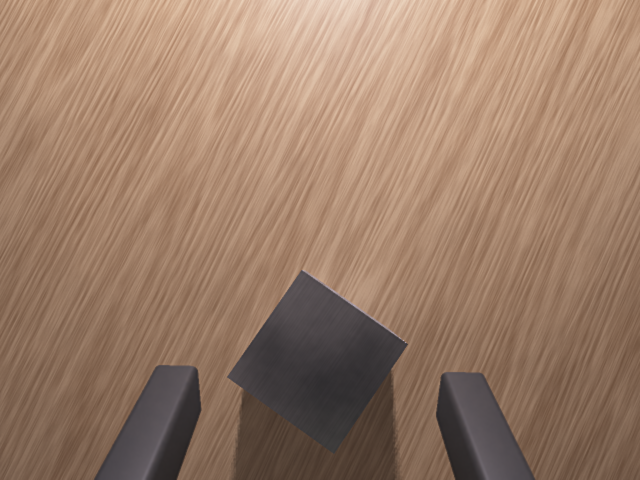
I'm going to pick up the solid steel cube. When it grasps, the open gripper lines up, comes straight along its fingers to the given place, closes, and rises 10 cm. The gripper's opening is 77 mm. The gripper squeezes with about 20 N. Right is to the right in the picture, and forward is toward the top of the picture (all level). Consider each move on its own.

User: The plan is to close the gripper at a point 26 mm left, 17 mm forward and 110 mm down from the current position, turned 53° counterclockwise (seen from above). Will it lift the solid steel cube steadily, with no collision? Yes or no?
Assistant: No

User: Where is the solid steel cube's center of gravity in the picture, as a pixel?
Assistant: (318, 350)

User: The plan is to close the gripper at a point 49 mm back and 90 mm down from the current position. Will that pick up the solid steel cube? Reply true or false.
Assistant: false

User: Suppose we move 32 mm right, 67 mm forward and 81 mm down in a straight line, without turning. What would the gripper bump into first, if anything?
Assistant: Nothing

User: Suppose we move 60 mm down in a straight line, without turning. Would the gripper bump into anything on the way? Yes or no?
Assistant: No
